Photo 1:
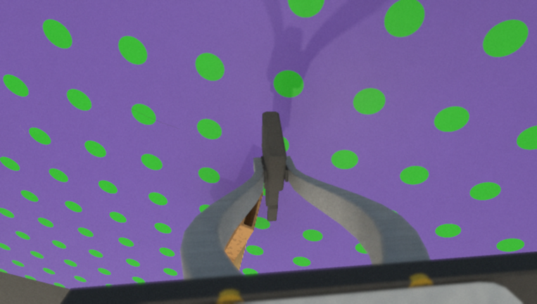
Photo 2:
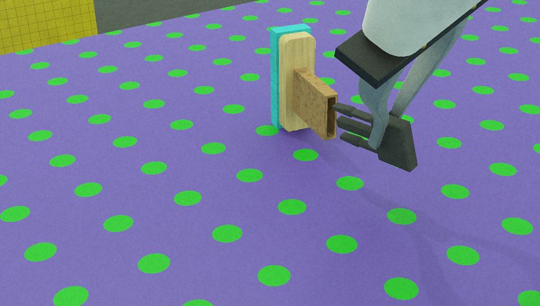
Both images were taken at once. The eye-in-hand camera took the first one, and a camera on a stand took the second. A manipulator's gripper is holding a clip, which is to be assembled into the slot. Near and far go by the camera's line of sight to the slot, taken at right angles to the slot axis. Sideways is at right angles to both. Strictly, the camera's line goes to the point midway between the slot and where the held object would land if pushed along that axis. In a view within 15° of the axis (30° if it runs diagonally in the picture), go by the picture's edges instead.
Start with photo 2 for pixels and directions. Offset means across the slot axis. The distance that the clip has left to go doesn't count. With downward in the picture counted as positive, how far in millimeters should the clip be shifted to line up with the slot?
+2 mm
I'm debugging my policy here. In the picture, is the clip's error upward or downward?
Upward
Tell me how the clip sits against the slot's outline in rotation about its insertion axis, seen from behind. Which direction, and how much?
Counterclockwise, 16.5 degrees
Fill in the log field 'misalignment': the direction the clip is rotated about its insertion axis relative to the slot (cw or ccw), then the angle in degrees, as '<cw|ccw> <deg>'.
ccw 16.5
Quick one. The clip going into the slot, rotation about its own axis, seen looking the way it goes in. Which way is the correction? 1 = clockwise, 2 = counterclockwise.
1
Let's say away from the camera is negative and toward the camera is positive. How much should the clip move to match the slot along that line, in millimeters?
-9 mm
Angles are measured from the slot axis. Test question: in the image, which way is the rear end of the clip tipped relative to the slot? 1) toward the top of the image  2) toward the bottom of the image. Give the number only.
1
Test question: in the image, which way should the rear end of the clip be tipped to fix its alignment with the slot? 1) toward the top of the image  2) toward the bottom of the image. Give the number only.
2
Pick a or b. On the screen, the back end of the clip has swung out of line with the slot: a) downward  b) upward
b
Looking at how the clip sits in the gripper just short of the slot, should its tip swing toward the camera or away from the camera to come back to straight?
Its tip should swing 10.1° away from the camera.
